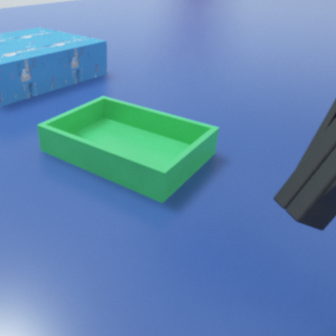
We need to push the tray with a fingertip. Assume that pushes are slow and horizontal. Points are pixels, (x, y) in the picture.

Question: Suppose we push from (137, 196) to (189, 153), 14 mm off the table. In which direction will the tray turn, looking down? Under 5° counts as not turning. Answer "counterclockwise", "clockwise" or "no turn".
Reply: counterclockwise
